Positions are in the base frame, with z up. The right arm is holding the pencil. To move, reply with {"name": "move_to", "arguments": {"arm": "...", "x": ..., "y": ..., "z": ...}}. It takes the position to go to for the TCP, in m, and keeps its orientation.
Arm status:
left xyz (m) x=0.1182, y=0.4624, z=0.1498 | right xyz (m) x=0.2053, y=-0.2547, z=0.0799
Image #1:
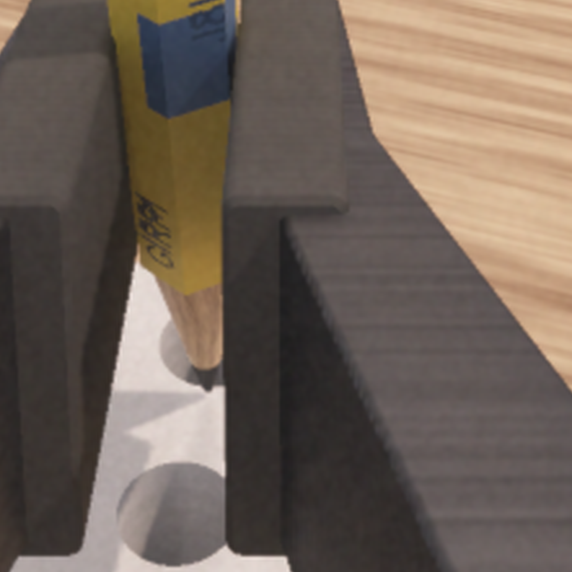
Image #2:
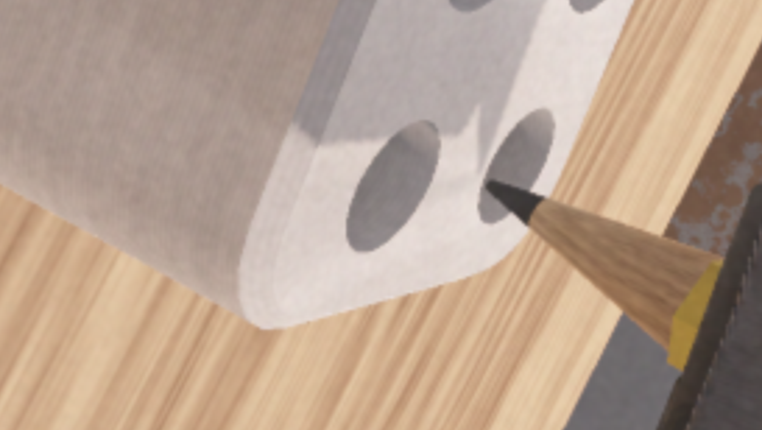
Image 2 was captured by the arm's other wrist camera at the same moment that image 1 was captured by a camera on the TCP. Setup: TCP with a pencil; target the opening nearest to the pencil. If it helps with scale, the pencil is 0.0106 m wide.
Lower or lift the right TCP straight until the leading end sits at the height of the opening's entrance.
{"name": "move_to", "arguments": {"arm": "right", "x": 0.2053, "y": -0.2547, "z": 0.0787}}
